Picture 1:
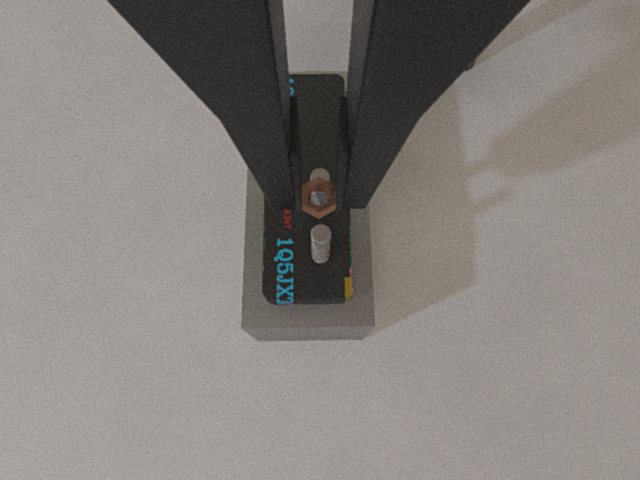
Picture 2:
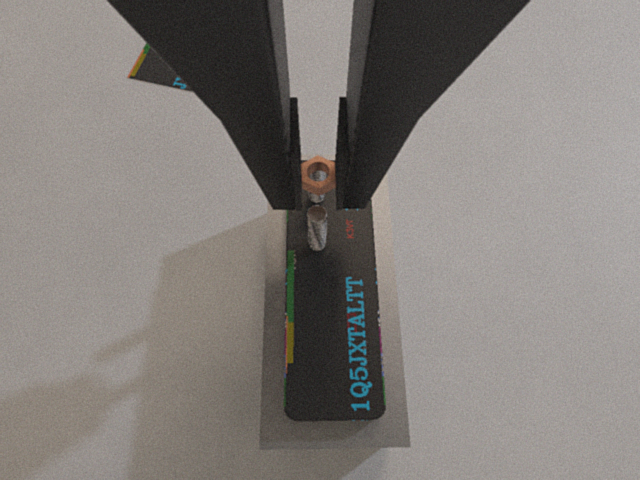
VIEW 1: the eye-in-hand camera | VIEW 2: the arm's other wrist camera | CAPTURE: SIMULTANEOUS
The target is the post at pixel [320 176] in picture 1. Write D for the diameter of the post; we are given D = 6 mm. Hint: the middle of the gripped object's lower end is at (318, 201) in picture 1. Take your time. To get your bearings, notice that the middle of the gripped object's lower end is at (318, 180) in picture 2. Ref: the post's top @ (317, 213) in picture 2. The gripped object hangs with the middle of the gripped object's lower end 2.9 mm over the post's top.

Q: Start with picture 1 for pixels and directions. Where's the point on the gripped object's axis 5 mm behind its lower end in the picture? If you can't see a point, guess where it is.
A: (319, 194)
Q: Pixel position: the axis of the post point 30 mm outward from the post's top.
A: (320, 120)
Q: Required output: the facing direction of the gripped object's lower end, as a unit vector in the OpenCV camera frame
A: [-0.05, 0.32, 0.95]
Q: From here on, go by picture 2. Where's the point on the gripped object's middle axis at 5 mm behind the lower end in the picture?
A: (318, 171)
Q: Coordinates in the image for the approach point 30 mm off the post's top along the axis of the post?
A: (317, 155)
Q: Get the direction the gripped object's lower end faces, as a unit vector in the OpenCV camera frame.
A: [0.04, 0.39, 0.92]
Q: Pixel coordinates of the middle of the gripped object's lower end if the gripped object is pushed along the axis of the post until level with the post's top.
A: (318, 185)
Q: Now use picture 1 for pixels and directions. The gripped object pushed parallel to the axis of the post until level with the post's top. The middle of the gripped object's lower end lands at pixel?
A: (318, 205)
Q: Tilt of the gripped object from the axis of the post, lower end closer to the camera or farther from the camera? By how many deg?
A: closer, 0.2 degrees
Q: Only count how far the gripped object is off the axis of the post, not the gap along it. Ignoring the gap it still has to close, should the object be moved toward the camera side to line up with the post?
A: No
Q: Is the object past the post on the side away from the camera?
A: No
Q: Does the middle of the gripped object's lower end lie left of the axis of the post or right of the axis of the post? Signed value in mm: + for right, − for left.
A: 0
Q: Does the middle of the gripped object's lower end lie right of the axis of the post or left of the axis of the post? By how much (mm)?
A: 0 mm
